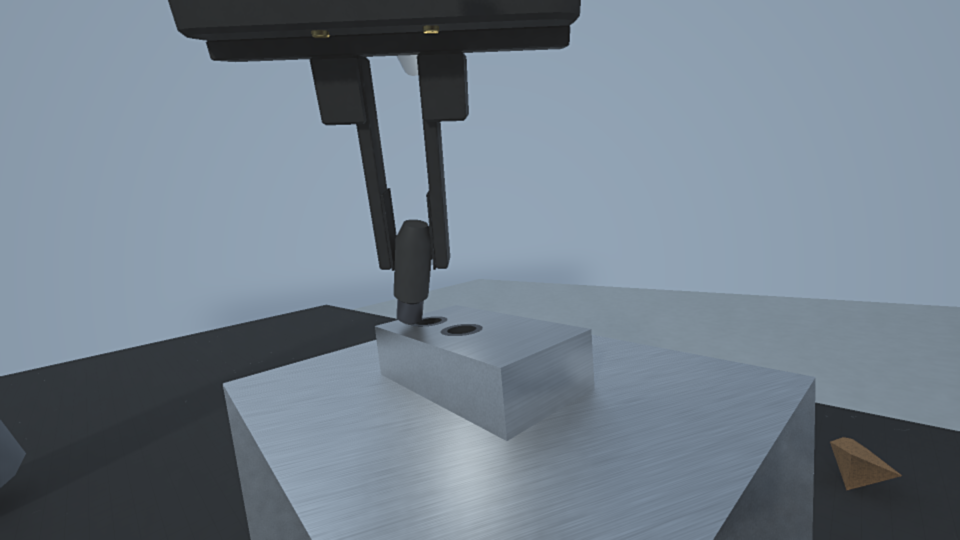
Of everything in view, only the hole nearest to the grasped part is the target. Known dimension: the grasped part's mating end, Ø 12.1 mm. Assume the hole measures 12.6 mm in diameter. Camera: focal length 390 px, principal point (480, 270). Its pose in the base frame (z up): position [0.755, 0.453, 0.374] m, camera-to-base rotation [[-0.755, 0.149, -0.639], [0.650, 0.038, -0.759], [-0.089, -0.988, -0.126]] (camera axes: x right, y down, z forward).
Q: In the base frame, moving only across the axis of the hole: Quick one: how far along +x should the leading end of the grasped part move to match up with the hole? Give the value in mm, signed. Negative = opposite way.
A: -8
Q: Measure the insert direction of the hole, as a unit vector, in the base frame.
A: [0.00, 0.00, -1.00]
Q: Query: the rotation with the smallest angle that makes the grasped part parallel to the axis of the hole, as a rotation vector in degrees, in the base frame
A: [22, -2, 0]
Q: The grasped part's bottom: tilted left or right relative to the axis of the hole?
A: Left
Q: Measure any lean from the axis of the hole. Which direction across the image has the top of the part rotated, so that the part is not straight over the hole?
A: Right
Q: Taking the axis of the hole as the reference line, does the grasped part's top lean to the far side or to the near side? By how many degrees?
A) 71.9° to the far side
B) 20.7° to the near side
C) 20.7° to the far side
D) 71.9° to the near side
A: B
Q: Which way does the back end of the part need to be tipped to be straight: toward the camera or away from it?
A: The back end needs to be tipped away from the camera.
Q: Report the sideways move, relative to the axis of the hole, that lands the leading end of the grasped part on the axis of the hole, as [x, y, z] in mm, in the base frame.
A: [-7.7, 4.4, 0.0]
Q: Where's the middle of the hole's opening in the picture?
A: (428, 321)
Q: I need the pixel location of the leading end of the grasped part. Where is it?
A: (409, 319)
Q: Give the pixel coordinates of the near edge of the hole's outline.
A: (429, 324)
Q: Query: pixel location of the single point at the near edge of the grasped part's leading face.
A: (409, 324)
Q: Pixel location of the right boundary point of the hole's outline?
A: (441, 319)
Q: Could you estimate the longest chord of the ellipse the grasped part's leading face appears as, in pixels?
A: 18 px
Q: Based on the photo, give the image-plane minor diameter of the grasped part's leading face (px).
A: 10 px
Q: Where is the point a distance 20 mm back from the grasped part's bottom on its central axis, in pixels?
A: (411, 282)
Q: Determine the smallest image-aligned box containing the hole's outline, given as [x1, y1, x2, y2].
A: [415, 317, 441, 325]
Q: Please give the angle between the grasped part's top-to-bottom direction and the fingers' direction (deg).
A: 9.7°
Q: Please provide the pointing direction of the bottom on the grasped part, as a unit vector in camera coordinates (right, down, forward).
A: [-0.13, 0.89, 0.43]
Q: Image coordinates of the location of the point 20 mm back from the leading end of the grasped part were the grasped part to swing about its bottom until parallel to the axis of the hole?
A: (404, 277)
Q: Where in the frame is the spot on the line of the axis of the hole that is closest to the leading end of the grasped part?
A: (428, 317)
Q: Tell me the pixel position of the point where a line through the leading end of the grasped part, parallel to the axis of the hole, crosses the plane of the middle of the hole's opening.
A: (409, 323)
